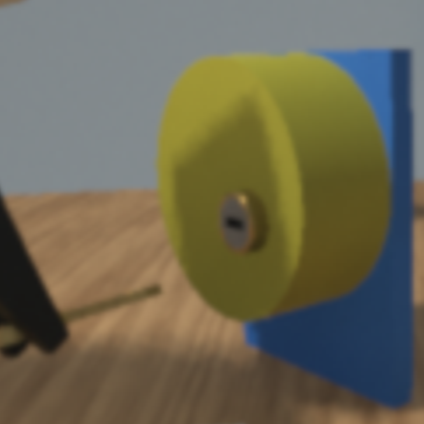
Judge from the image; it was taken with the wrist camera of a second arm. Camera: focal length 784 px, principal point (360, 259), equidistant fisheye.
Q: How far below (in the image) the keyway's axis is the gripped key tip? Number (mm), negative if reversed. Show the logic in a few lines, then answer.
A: Tip at (158, 289), keyway at (234, 223)
Gap along the axis ≈ 29.0 mm
Pushed straight in, it lands at (247, 268)
Its miss has a component of 47.0 px toward the bottom of the picture
Scale that way ≈ 3.46 px/mm
Offset = 47.0 / 3.46 = 13.6 mm
Answer: 13.6

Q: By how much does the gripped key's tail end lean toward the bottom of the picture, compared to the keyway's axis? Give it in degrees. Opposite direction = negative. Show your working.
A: Tip at (158, 289)
30 mm back along its center line: (60, 318)
If it were straight, that would be at (55, 313)
The difference has a component of 6.0 px toward the bottom of the picture
At about 4.02 px/mm, that's 6.0 / 4.02 = 1.5 mm
Its tail end leans asin(1.5 / 30) = 3° that way, so its tip points toward the top of the picture
Answer: 3

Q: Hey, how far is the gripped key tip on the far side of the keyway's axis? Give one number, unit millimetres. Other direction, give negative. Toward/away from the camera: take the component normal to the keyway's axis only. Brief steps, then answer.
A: Tip at (158, 289), keyway at (234, 223)
Gap along the axis ≈ 29.0 mm
Pushed straight in, it lands at (247, 268)
Its miss has a component of 3.5 px nearer to the camera
Scale that way ≈ 1.84 px/mm
Offset = 3.5 / 1.84 = 1.9 mm
Answer: -1.9

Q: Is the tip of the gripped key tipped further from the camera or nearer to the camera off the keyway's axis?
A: further
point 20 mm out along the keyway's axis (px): (174, 235)
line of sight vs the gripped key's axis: 60°
